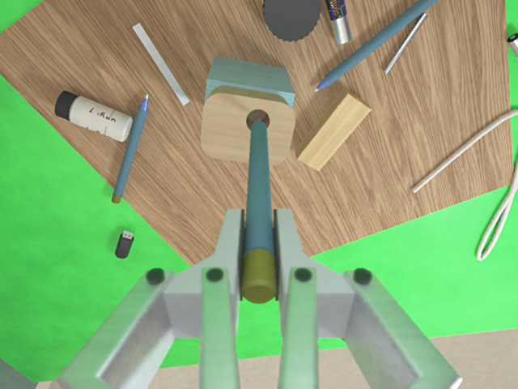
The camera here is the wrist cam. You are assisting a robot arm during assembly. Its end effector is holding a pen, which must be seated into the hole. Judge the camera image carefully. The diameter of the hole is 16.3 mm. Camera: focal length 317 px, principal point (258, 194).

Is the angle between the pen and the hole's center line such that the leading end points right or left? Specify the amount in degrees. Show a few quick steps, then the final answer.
Leading end at (259, 120)
50 mm back along its center line: (259, 152)
If it were straight, that would be at (263, 142)
The difference has a component of 4.8 px left
At about 1.86 px/mm, that's 4.8 / 1.86 = 2.6 mm
Its rear end leans asin(2.6 / 50) = 3° that way, so its leading end points right
Answer: Right, 3 degrees
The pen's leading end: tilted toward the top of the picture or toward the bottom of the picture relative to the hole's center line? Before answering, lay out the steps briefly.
Leading end at (259, 120)
50 mm back along its center line: (259, 152)
If it were straight, that would be at (263, 142)
The difference has a component of 9.7 px toward the bottom of the picture
At about 1.79 px/mm, that's 9.7 / 1.79 = 5.4 mm
Its rear end leans asin(5.4 / 50) = 6° that way, so its leading end points toward the top of the picture
Answer: Up
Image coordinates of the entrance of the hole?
(257, 121)
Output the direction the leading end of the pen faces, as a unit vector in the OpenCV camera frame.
[0.00, -0.54, 0.84]
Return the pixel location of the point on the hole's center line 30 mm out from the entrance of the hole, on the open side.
(260, 133)
